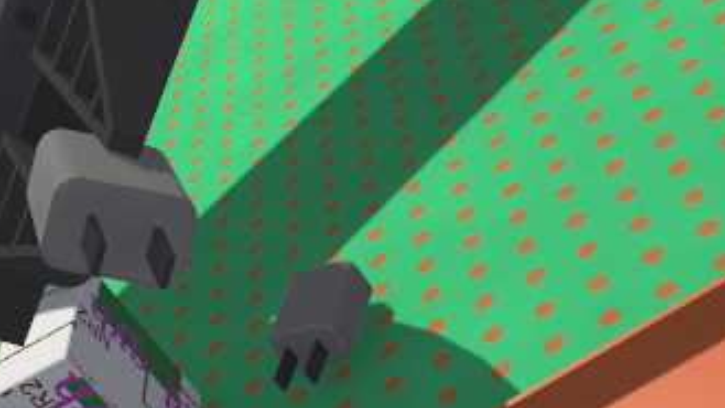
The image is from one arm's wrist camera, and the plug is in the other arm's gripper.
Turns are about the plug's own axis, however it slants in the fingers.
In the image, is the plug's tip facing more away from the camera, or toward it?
toward
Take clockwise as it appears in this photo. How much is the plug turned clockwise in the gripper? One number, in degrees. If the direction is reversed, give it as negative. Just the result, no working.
-6
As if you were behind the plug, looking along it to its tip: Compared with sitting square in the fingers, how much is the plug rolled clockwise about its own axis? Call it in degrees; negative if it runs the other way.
6
